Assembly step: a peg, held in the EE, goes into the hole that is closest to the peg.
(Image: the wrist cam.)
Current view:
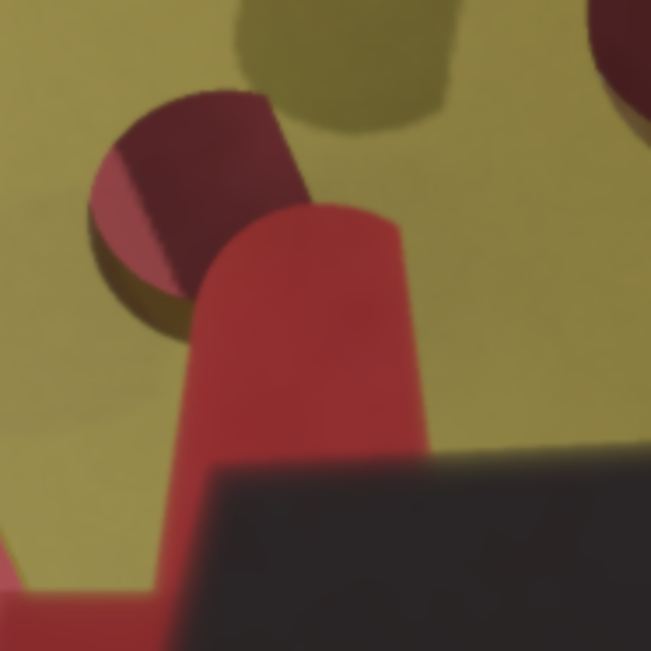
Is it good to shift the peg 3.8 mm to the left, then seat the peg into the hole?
No. Swing the peg's rear end 3 degrees to the right and 13 degrees further from the camera, pivoting on its tip. Roll it 20 degrees anticlockwise, as seen from its rear end. Then make that move, and slide it straight in.
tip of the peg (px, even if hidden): (328, 335)
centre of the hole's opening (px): (227, 221)
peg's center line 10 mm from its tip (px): (329, 407)
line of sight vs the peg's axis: 16 degrees
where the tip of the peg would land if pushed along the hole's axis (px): (306, 213)
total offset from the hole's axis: 3.8 mm
